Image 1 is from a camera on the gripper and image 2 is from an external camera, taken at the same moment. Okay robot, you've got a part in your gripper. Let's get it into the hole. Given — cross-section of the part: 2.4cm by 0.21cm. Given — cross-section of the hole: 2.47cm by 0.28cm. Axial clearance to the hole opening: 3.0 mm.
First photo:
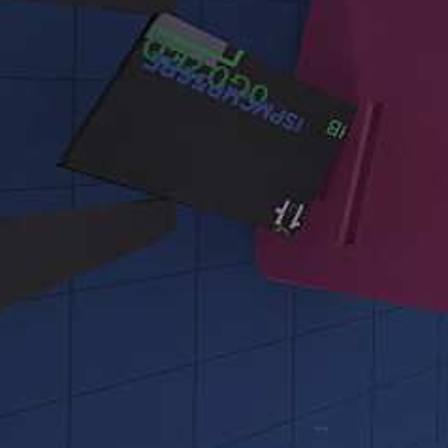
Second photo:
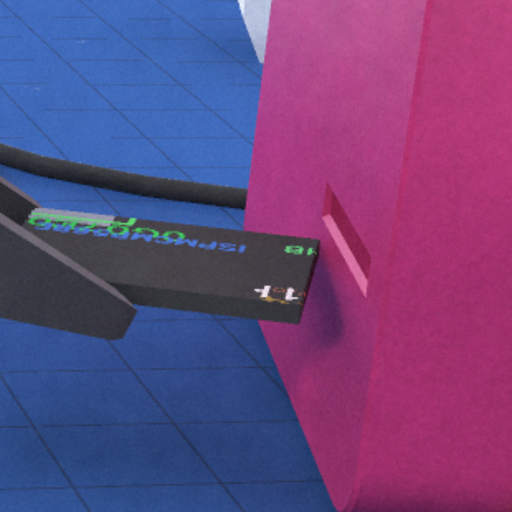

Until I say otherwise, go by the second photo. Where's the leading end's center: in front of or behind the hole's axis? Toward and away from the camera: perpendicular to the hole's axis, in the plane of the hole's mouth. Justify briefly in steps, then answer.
The second photo: leading end at (310, 280), hole at (345, 236)
The first photo: leading end at (324, 170), hole at (360, 172)
Let g be the gap along the axis, d the offset away from the second photo's camera, and s the offset downward in the second photo
s ≈ 4.8 mm
In the second photo it looks 3.2 mm out along the axis: 0.98 g + 0.2 d = 3.2
In the first photo it looks 0.4 mm across the axis (down is positive): -0.94 d + 0.34 s = 0.4
Solving: g = 3.0 mm, d = 1.3 mm
Answer: Behind
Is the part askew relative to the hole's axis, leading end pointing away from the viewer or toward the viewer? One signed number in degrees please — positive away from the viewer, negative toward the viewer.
-14
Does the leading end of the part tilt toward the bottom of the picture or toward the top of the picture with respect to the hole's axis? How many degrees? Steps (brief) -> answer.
Leading end at (310, 280)
20 mm back along its center line: (122, 258)
If it were straight, that would be at (121, 269)
The difference has a component of 10.7 px toward the top of the picture
At about 9.42 px/mm, that's 10.7 / 9.42 = 1.1 mm
Its tail end leans asin(1.1 / 20) = 3° that way, so its leading end points toward the bottom of the picture
Answer: Down, 3 degrees
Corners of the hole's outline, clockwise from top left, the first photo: (370, 103), (380, 104), (350, 244), (340, 243)
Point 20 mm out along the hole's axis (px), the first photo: (234, 155)
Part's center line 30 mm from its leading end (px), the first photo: (127, 91)
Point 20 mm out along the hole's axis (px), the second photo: (154, 225)
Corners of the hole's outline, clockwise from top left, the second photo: (327, 188), (369, 261), (365, 288), (323, 213)
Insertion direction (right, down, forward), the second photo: [1.00, 0.06, 0.00]
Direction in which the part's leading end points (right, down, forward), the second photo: [0.96, 0.13, -0.23]
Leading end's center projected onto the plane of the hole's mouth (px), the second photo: (339, 282)
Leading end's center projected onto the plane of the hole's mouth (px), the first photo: (341, 172)
